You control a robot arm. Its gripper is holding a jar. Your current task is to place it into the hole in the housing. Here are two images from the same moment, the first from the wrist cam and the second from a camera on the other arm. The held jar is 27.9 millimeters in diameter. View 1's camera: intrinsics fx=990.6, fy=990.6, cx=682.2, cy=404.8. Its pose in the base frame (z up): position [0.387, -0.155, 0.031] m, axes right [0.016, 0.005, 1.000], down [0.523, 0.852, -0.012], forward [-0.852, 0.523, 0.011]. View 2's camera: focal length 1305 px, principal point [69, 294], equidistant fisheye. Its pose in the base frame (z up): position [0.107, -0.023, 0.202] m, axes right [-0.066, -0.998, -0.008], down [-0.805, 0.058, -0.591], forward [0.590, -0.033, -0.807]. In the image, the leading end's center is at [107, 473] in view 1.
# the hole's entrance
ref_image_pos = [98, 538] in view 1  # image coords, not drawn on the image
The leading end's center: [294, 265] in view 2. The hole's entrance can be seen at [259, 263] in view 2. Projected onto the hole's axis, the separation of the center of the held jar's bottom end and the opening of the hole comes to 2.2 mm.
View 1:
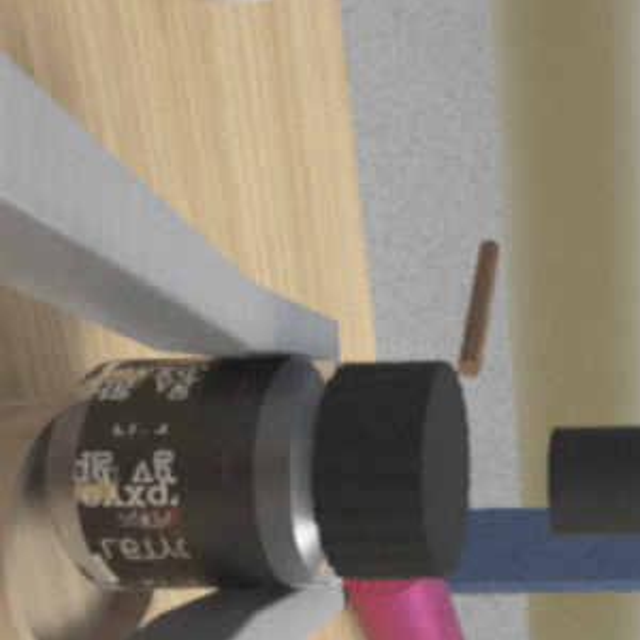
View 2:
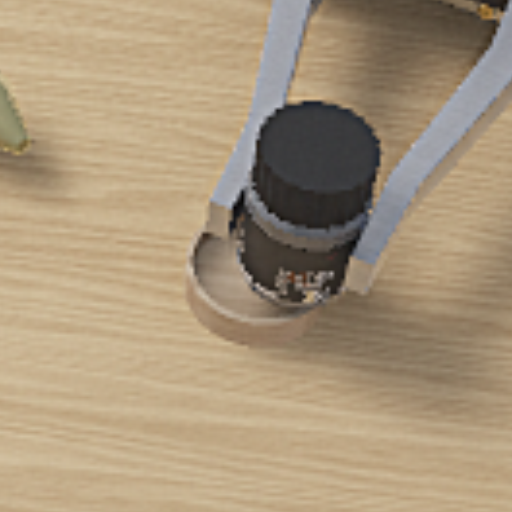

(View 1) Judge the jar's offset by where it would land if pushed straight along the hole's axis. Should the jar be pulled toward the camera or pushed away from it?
pushed
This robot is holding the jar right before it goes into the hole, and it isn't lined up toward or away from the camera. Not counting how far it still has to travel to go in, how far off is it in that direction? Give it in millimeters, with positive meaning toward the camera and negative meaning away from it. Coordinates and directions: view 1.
+2.6 mm
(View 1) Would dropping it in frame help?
Yes
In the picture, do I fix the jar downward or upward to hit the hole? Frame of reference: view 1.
Fix it downward in the picture.
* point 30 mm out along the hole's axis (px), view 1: [342, 535]
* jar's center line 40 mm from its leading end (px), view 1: [437, 469]
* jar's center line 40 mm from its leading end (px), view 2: [318, 149]
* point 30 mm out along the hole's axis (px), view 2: [273, 179]
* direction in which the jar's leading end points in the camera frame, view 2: [0.01, 0.59, 0.81]
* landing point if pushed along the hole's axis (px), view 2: [293, 271]
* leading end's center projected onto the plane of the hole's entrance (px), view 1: [89, 473]
